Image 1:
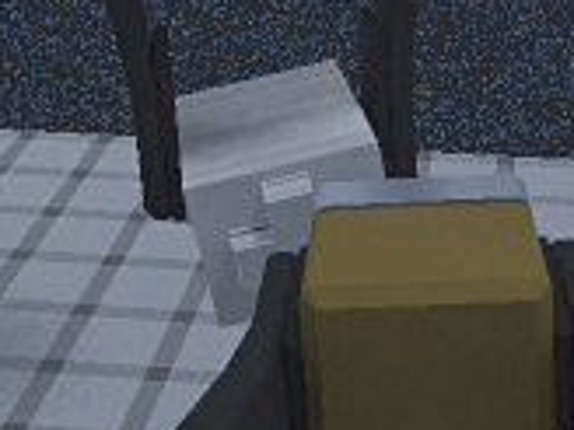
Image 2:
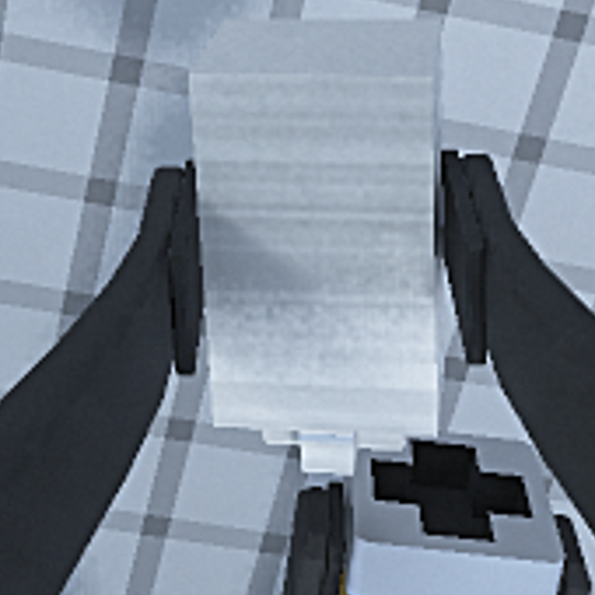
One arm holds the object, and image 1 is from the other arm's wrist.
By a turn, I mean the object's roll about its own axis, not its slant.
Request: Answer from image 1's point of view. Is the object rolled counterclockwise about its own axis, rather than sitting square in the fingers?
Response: yes
